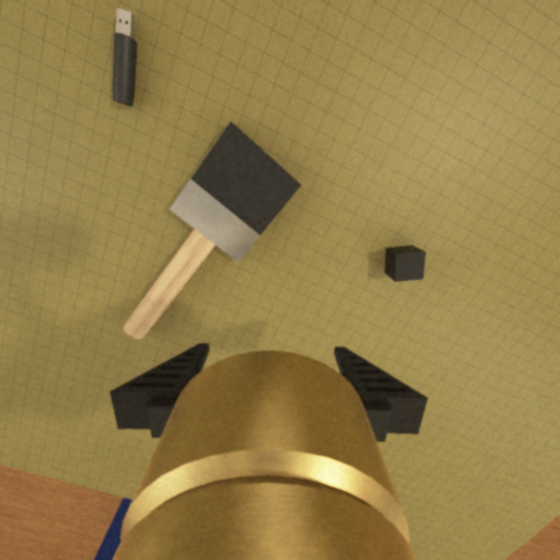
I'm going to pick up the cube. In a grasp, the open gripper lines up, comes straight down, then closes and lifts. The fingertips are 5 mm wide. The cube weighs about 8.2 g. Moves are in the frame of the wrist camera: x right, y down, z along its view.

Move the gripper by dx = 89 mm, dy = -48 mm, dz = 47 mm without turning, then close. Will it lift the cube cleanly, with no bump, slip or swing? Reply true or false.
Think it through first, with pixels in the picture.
Open fingertips: (342, 269) and (438, 272)
Their height above the table: 10 mm
Way in: clear.
The fingers overlap it by 11 mm from their tips.
Width at the pads: 20 mm
Once gripped, the pads press on it head-on.
Weight: about 8.2 g
Center of mass: (403, 262), 7 mm horizontally from the middle of where it's gripped
The pads can hold that.
Answer: true
